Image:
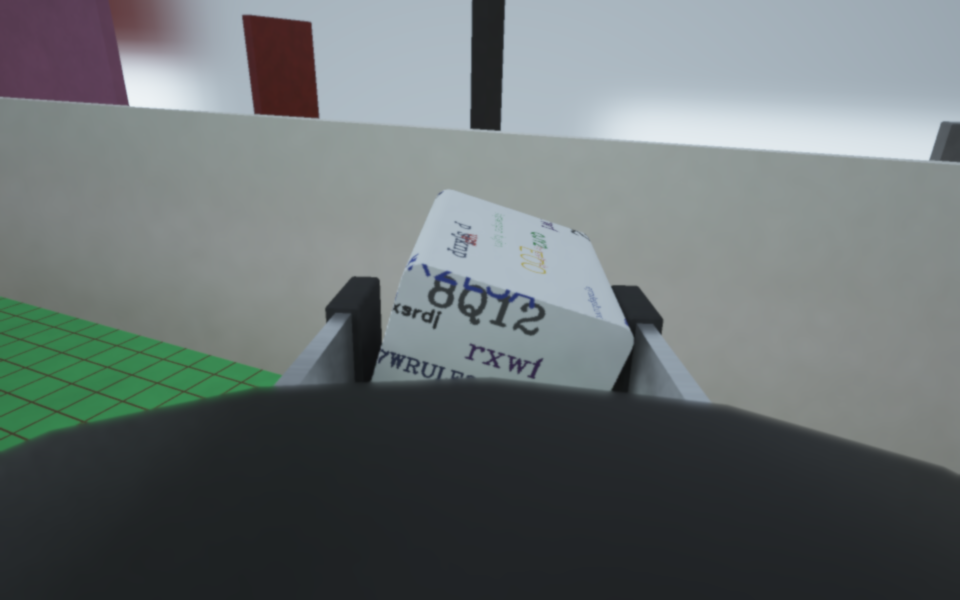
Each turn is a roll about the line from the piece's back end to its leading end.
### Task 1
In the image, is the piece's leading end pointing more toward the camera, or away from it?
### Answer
away
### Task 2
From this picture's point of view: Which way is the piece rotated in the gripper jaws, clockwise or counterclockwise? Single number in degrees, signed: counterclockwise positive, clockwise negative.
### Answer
-17
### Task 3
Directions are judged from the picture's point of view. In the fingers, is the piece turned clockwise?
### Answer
yes
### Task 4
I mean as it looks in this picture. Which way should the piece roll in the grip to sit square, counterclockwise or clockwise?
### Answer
counterclockwise
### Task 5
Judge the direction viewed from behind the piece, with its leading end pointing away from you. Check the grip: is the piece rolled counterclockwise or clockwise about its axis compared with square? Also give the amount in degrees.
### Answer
clockwise, 17 degrees
